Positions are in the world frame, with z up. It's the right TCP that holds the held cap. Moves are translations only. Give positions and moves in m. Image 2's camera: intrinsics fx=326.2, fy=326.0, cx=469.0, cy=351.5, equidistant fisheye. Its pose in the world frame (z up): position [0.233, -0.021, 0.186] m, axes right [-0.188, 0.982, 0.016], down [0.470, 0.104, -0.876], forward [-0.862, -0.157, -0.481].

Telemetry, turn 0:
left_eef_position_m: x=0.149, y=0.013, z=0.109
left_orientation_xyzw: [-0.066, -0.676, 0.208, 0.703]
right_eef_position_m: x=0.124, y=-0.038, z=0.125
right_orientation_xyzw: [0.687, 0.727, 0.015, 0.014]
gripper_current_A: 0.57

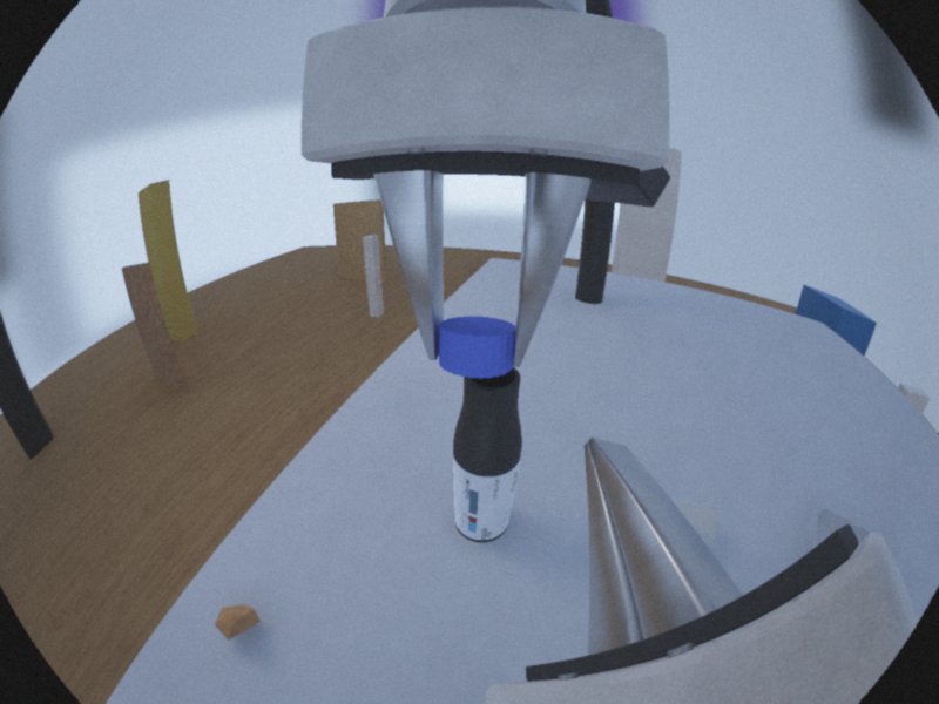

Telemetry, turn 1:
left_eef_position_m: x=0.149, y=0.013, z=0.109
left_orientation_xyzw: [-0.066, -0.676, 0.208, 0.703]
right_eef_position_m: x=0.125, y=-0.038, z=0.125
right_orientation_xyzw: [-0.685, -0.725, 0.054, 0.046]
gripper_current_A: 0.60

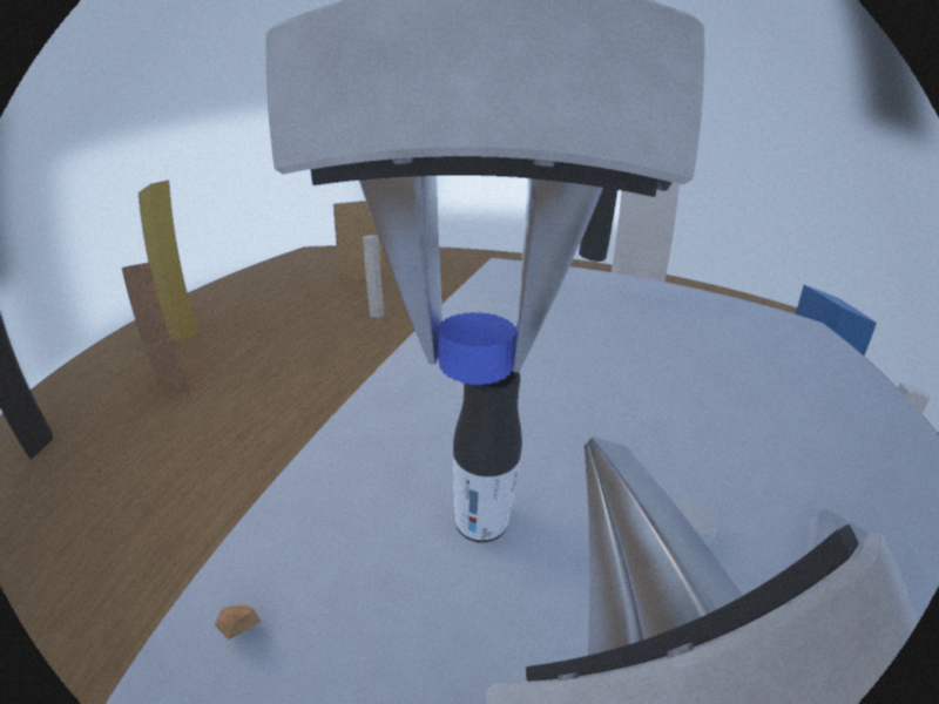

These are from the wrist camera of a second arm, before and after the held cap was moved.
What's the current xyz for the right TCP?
x=0.125, y=-0.038, z=0.125

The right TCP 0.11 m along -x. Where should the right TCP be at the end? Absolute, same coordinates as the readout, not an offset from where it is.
x=0.015, y=-0.038, z=0.125

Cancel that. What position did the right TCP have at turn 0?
x=0.124, y=-0.038, z=0.125
